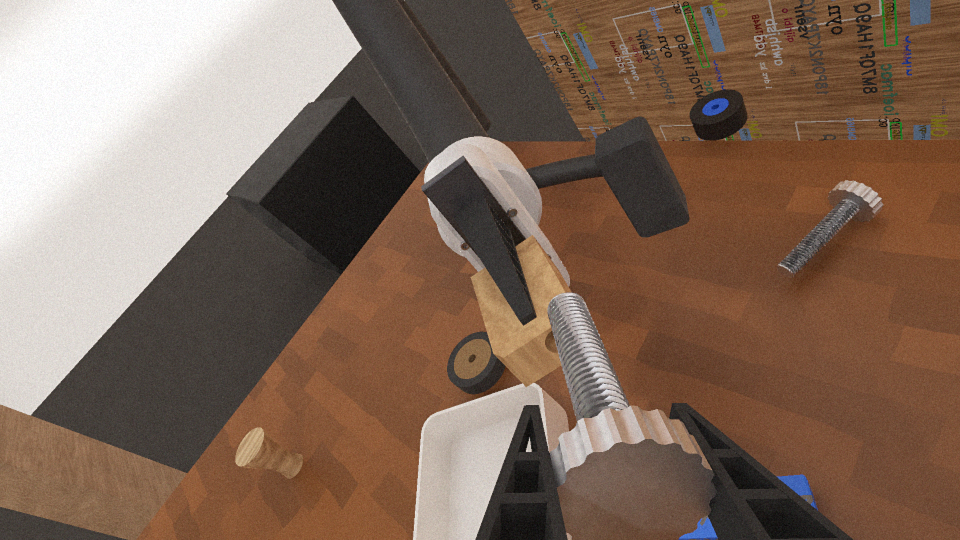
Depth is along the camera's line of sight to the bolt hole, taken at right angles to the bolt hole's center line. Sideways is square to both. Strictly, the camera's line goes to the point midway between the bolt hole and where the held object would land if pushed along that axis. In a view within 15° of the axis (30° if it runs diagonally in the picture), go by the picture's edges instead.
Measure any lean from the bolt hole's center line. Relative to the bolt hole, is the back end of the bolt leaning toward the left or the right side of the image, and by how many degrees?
Toward the left side, 5.2 degrees

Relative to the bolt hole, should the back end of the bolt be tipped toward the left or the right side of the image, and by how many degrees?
Toward the right side, 5.2 degrees

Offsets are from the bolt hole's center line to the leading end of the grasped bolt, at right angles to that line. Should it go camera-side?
No.

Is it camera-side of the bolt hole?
Yes.

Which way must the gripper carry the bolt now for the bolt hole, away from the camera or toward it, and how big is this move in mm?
Away from the camera, 34.3 mm.

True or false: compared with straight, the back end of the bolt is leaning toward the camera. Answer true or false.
true

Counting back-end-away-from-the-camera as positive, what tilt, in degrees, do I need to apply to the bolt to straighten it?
9.7 degrees
